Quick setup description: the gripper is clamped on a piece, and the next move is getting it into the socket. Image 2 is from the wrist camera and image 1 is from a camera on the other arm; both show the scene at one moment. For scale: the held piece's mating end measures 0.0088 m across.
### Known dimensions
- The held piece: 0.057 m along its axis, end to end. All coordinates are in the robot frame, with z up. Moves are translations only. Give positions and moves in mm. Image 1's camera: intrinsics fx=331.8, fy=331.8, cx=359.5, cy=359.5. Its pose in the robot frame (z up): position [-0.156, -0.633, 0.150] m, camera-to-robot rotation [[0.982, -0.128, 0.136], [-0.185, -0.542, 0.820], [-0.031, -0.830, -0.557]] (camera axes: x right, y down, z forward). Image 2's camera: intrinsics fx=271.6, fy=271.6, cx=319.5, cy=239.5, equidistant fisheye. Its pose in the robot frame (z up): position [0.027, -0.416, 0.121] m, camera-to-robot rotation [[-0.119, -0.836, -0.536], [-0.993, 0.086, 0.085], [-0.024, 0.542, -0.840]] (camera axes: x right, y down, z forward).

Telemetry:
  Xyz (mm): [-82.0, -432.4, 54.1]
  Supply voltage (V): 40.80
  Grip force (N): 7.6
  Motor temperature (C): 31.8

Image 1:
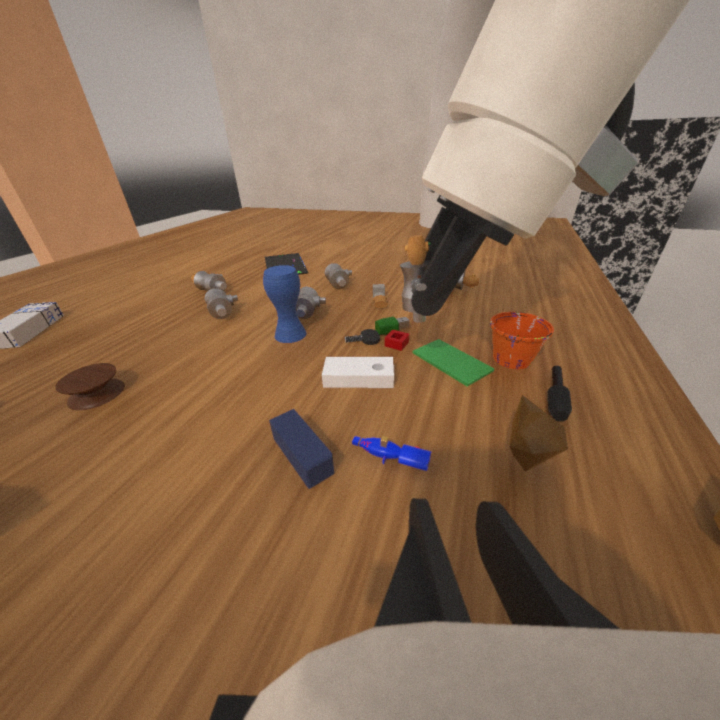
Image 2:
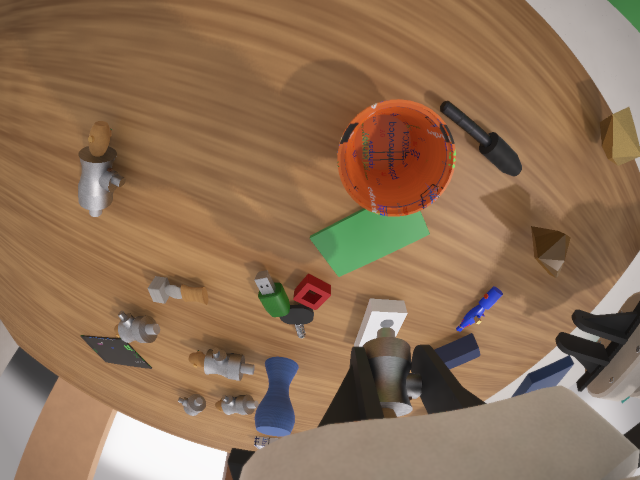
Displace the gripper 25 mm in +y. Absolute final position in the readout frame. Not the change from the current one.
[-82.0, -407.4, 54.1]
